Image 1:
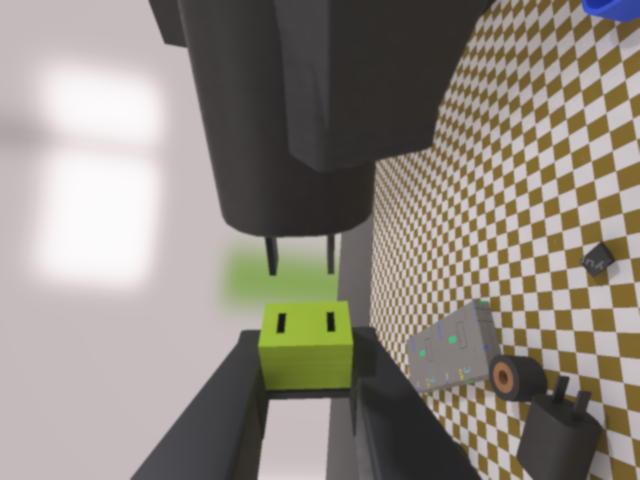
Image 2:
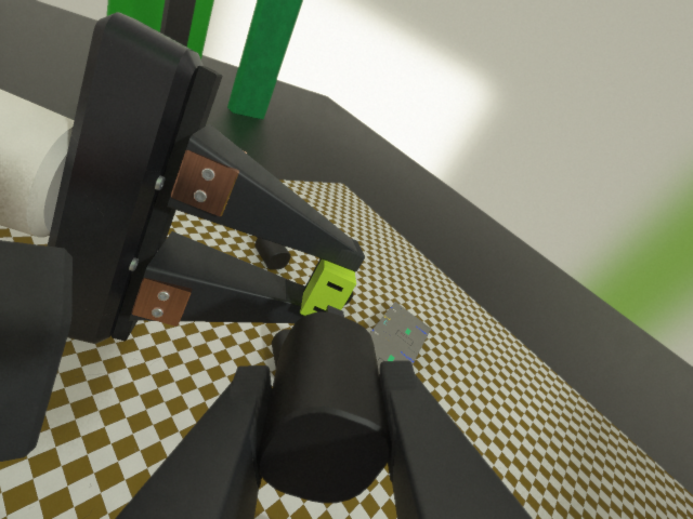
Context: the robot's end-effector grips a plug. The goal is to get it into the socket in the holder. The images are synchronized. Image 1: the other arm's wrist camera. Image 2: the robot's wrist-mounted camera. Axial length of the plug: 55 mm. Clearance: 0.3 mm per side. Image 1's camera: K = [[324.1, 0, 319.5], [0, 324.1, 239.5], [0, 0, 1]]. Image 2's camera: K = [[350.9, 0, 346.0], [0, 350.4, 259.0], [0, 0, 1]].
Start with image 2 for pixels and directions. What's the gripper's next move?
It's lined up and straight, so push it straight in.

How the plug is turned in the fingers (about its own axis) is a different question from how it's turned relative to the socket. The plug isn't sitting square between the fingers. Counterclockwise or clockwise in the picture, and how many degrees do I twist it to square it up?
Counterclockwise, 28°
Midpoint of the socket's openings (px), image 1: (306, 322)
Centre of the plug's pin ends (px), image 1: (302, 267)
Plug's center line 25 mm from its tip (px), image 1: (296, 160)
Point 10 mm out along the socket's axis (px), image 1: (304, 293)
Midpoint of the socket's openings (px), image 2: (327, 298)
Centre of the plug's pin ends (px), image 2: (327, 322)
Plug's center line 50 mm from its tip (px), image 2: (324, 441)
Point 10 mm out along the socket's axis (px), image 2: (327, 311)
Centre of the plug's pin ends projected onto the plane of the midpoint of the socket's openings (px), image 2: (327, 298)
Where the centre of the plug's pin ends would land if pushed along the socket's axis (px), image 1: (305, 322)
